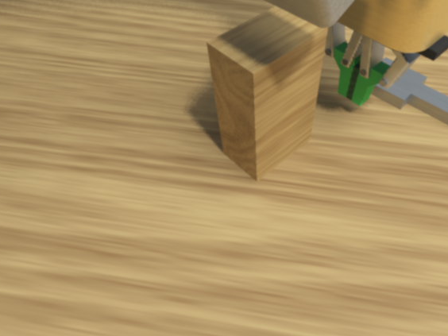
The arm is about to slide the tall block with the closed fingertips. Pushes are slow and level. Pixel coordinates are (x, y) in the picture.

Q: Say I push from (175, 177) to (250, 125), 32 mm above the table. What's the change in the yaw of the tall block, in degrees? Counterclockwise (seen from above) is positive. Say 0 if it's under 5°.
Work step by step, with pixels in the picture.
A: In the picture, it goes mostly right.
The center of mass is at (268, 100). Projected to the push's height, it's at (267, 112).
The push's line passes through the center of mass.
Pushing right, through the center of mass, slides it with almost no turn.
Answer: 0
